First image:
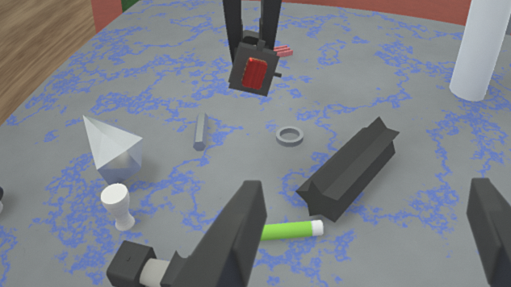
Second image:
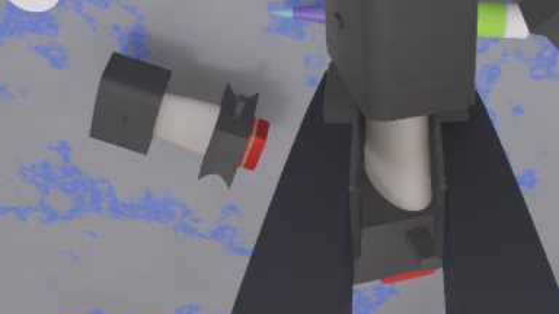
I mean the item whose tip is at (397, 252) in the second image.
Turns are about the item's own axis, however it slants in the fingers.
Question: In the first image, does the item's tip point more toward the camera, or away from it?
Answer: toward
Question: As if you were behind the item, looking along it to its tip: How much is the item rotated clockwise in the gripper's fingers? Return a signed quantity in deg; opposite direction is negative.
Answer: -18
